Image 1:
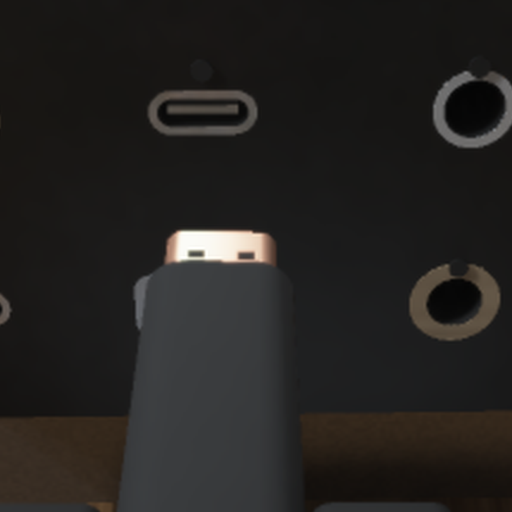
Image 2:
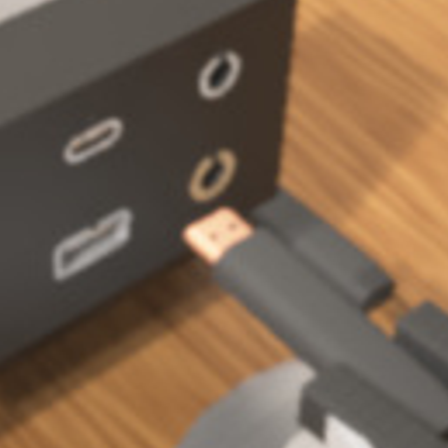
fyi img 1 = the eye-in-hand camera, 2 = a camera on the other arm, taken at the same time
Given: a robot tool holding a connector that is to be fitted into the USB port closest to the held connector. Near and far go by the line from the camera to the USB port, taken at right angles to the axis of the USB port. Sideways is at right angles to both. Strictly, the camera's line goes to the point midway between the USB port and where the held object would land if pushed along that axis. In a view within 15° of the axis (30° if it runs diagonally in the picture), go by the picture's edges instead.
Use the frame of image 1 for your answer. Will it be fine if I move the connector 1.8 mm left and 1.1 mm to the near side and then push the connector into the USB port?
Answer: Not yet. Tilt the connector's back end 4° to the near side, pivoting on its tip. Then make that move, and slide it straight in.

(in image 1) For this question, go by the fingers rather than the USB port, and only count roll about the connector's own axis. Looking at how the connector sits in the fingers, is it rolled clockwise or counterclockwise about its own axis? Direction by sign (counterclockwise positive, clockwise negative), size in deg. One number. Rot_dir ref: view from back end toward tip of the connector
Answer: 0
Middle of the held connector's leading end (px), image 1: (221, 244)
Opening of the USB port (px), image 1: (202, 112)
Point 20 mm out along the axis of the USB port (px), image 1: (199, 211)
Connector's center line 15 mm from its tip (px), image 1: (217, 368)
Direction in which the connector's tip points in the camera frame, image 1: [0.01, -0.57, 0.82]
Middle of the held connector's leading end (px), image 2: (206, 223)
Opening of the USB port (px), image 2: (93, 140)
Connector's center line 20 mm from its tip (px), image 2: (302, 309)
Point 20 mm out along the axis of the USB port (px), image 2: (182, 211)
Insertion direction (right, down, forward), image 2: [-0.69, -0.49, 0.53]
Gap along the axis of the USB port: 23.3 mm
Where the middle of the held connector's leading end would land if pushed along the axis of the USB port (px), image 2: (102, 141)
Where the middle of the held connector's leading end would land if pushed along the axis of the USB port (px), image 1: (221, 123)

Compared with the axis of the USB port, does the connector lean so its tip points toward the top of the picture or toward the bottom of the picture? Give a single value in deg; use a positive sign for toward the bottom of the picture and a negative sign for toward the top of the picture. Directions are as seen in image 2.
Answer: -3

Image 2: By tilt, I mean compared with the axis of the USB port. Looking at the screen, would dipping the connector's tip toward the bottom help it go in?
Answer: Yes
